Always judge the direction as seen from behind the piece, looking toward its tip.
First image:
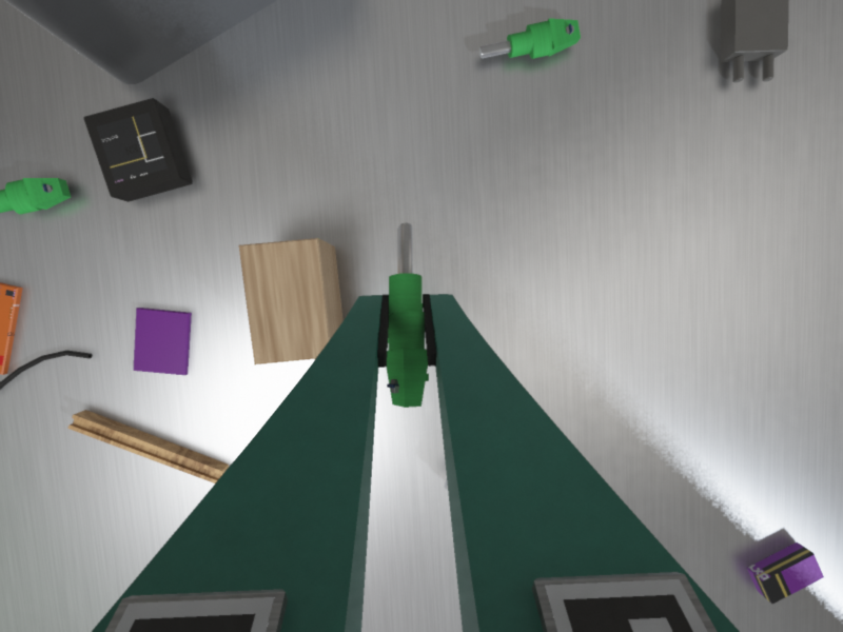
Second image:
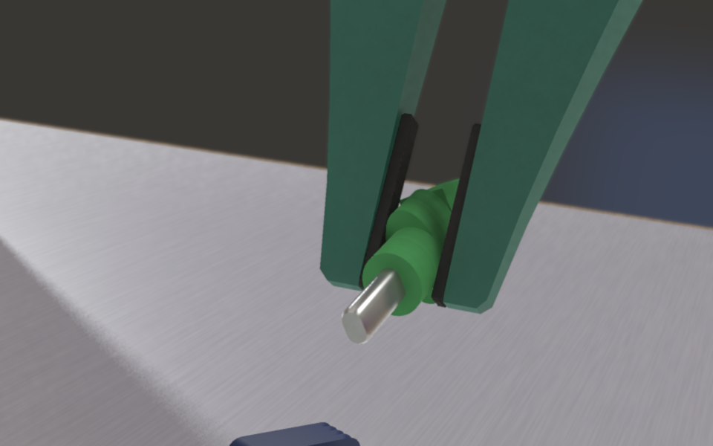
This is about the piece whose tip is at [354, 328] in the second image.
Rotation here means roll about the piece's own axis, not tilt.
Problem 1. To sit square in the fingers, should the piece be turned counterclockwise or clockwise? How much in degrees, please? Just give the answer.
counterclockwise, 25°
